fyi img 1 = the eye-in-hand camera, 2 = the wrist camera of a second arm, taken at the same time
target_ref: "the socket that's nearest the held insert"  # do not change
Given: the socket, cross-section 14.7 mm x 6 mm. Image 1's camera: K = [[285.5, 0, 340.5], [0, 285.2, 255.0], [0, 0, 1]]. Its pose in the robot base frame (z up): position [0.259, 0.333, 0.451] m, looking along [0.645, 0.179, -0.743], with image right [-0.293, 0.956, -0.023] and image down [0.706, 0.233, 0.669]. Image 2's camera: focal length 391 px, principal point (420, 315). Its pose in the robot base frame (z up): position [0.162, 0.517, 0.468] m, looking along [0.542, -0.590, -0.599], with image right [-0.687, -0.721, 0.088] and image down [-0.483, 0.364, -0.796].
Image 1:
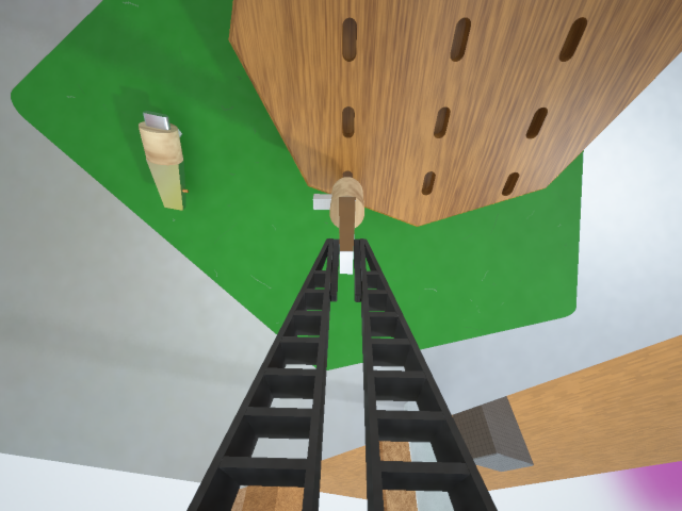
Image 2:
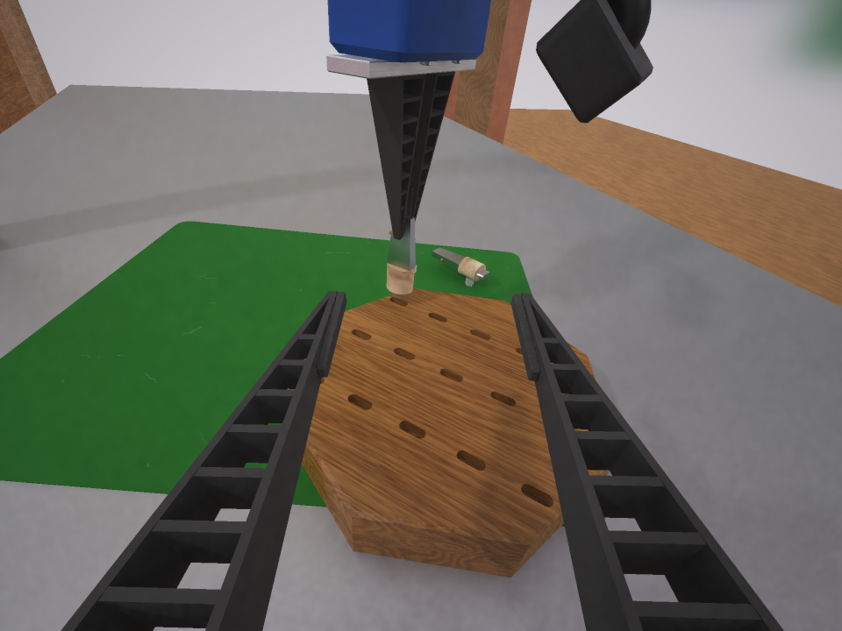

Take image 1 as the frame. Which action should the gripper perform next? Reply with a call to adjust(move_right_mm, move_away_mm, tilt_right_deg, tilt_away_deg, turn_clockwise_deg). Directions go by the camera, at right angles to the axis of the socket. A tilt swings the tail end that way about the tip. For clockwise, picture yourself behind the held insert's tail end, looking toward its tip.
adjust(0.0, 0.0, 0, 0, 0)
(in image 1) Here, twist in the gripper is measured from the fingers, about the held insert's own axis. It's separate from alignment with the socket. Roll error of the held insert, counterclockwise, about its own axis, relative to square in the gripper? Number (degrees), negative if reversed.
0
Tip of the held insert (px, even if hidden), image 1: (347, 187)
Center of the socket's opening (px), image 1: (347, 183)
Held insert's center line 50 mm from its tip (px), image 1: (346, 245)
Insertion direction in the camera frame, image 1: [0.02, -0.67, 0.74]
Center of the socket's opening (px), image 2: (398, 301)
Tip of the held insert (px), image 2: (399, 295)
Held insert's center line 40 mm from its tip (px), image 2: (402, 245)
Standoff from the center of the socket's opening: 5 mm
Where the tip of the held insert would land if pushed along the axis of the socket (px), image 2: (398, 301)
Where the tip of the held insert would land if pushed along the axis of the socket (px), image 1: (347, 183)
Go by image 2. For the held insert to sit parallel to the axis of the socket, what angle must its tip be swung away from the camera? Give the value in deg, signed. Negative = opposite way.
0
